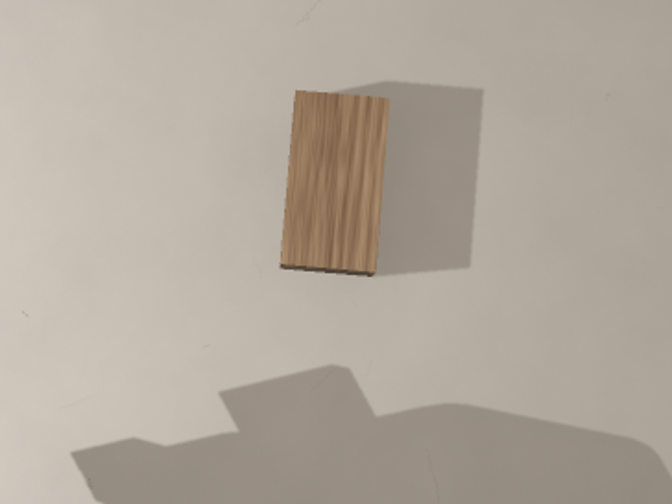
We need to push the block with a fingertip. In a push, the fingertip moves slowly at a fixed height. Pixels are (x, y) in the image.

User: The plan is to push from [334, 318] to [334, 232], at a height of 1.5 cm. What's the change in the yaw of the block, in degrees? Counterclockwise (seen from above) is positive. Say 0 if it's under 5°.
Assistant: 0
